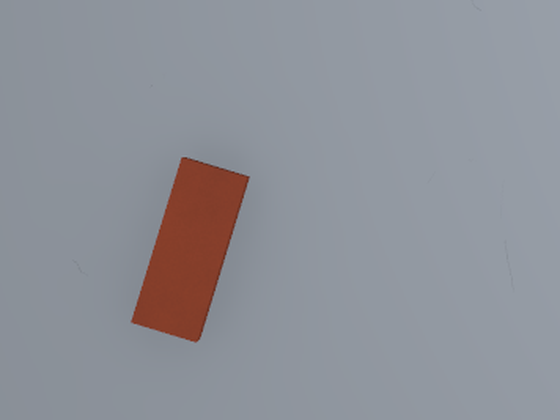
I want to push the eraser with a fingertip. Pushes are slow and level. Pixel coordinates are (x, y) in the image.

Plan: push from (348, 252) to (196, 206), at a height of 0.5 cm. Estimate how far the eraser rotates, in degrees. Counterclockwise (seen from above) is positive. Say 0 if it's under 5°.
34

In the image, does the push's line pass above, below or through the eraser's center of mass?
Above it

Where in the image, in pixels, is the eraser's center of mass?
(191, 248)

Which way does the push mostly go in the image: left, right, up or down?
left
